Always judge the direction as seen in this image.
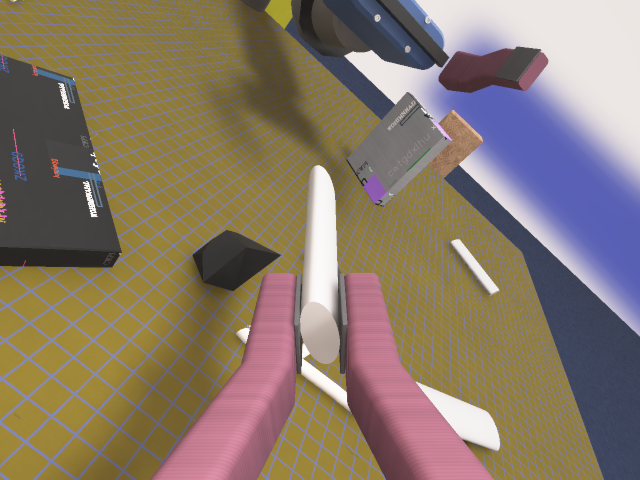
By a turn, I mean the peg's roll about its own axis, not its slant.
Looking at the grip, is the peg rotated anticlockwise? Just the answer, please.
Yes

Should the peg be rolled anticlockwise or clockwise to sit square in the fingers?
Clockwise
